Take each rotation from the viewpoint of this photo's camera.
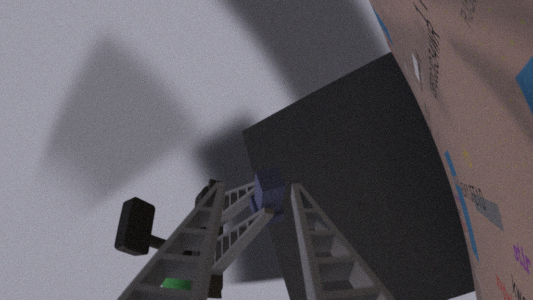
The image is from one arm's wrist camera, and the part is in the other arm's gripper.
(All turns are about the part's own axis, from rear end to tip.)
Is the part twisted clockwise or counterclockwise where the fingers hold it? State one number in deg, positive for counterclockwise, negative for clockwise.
15
